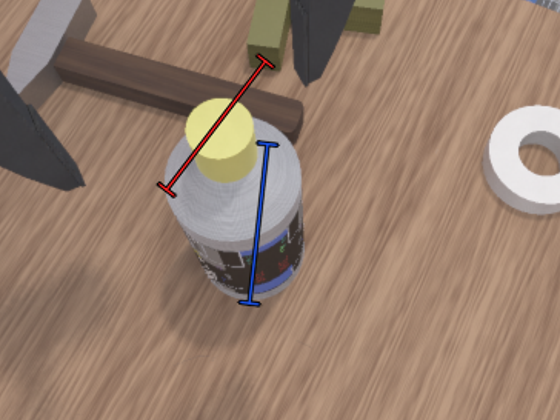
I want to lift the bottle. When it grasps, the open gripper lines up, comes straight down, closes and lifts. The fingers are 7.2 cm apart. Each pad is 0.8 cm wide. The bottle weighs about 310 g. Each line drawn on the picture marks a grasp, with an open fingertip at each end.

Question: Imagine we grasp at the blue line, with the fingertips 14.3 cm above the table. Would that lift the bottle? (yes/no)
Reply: no
